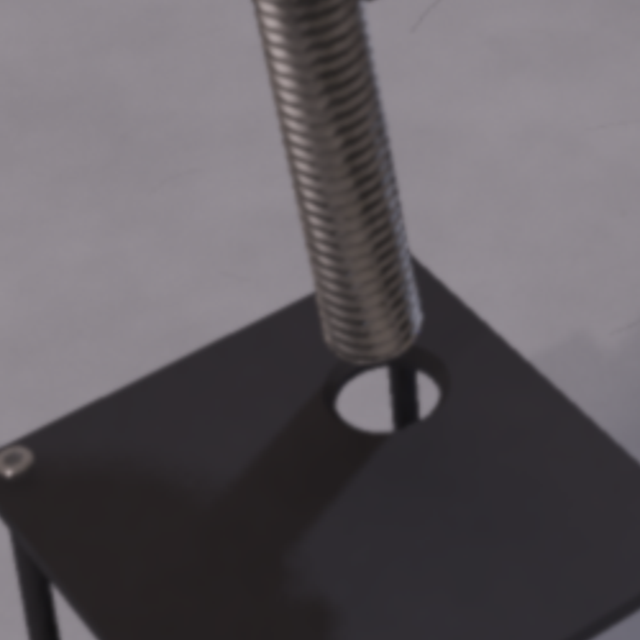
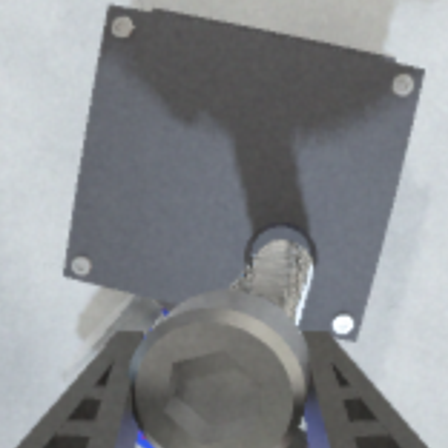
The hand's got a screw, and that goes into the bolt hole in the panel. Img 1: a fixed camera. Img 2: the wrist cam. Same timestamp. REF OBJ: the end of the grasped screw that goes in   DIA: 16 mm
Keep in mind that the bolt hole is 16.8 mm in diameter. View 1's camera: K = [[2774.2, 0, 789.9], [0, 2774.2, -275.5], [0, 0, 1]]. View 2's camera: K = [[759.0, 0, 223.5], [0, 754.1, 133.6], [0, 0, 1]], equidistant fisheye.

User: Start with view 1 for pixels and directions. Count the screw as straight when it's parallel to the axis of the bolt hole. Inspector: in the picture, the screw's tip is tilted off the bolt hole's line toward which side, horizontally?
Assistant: Right
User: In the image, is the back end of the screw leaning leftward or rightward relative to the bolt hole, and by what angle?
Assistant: Leftward, 4°
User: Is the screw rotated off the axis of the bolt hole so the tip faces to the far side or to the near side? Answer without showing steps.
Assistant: Far side
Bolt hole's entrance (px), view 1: x=386, y=386
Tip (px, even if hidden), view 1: x=373, y=328
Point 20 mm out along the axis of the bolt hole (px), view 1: x=378, y=291
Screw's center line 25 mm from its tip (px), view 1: x=353, y=224
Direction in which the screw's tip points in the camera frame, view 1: [0.03, 0.78, 0.62]
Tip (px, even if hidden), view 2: x=283, y=268
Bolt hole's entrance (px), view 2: x=280, y=257
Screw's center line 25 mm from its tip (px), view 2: x=273, y=286
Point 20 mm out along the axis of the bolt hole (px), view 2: x=278, y=280
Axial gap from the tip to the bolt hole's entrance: 12 mm
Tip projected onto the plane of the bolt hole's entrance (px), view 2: x=284, y=254
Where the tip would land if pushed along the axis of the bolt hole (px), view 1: x=378, y=386
